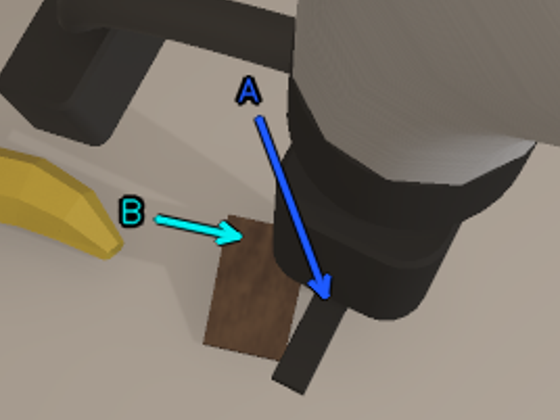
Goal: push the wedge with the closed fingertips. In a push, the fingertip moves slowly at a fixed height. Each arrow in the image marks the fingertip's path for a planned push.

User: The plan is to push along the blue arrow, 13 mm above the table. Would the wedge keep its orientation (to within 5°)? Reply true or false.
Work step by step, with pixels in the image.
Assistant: The push goes from [259, 119] to [325, 295].
In the image, it goes mostly down.
The center of mass is at [259, 277].
The push's line passes right of the center of mass.
Pushing down, right of the center of mass, turns it clockwise.
Answer: false
